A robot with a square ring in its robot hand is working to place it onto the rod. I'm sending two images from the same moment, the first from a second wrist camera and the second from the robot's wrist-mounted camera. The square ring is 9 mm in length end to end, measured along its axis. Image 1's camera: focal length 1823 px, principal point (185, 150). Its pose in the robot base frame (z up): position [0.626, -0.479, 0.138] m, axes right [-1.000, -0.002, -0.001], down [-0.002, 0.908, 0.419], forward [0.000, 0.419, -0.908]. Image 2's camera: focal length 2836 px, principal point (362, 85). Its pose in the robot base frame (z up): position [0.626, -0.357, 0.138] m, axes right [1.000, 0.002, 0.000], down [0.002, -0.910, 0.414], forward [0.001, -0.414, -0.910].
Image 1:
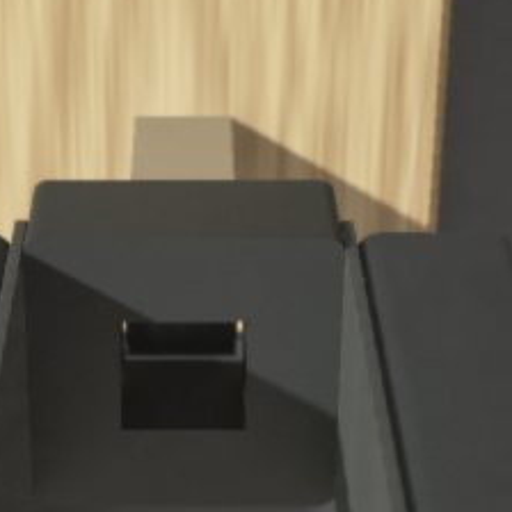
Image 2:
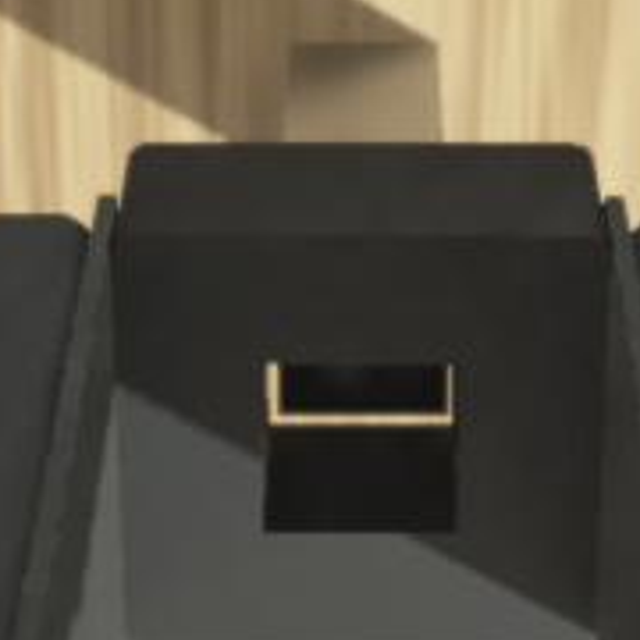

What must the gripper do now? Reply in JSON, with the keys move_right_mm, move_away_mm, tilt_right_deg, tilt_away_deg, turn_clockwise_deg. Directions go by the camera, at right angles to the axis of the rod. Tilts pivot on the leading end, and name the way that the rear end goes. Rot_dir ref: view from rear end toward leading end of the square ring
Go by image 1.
{"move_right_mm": -0.1, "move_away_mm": 0.0, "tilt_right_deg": 0, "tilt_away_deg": 0, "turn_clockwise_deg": 0}
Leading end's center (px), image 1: (183, 309)
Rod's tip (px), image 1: (181, 307)
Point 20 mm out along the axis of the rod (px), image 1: (180, 481)
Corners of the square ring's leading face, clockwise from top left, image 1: (32, 177), (335, 178), (324, 432), (42, 431)
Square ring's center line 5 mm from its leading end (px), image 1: (183, 347)
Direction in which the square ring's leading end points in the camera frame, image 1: [0.00, -0.42, 0.91]
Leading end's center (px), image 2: (360, 343)
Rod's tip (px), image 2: (363, 341)
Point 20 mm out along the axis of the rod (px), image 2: (363, 612)
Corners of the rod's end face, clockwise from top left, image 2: (275, 264), (451, 265), (449, 416), (277, 416)
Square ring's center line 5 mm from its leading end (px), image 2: (360, 403)
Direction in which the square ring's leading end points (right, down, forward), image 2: [0.00, -0.42, 0.91]
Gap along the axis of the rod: 0.2 mm
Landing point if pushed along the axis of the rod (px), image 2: (360, 341)
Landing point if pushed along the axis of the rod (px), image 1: (183, 307)
